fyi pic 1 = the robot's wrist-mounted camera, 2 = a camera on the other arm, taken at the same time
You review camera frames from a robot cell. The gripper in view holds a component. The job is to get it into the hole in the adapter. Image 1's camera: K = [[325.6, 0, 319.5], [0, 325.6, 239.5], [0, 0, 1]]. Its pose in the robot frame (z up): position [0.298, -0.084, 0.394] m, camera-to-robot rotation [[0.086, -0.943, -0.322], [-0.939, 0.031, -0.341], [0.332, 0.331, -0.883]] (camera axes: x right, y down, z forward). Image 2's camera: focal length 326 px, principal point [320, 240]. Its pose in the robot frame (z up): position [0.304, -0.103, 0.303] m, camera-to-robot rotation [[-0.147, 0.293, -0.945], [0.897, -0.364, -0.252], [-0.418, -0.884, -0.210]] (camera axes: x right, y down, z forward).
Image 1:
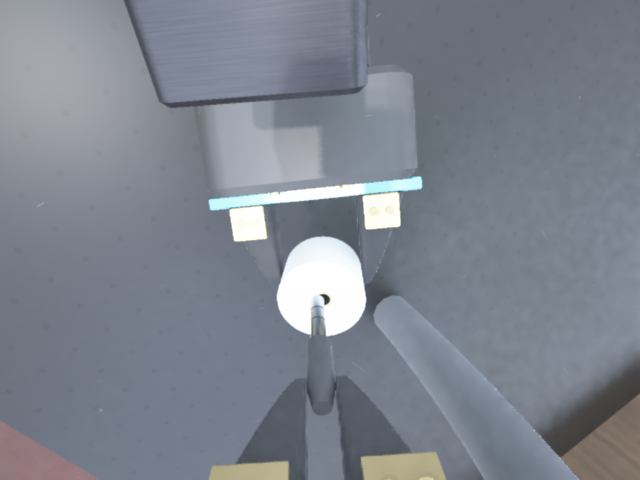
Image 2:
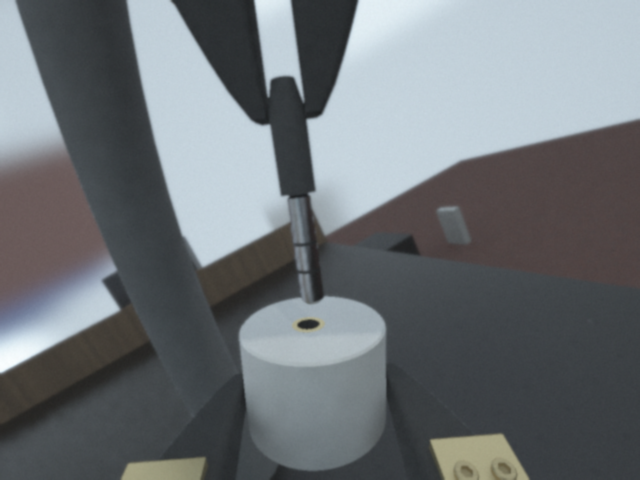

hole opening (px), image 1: [323, 299]
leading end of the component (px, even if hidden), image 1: [316, 299]
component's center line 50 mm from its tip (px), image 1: [321, 387]
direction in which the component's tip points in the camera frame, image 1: [-0.04, -0.40, 0.92]
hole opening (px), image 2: [308, 324]
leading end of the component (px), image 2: [313, 301]
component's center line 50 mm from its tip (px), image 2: [287, 113]
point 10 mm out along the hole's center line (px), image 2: [306, 293]
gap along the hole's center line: 10.3 mm
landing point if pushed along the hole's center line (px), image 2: [315, 335]
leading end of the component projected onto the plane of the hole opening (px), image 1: [318, 287]
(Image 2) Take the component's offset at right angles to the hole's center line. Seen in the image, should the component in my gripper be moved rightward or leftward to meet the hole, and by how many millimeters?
Leftward, 1.9 mm
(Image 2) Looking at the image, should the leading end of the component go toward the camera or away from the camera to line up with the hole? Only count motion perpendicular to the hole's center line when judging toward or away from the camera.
away
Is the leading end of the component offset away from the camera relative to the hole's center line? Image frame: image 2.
no
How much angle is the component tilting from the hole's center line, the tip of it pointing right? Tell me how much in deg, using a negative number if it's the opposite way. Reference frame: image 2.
5
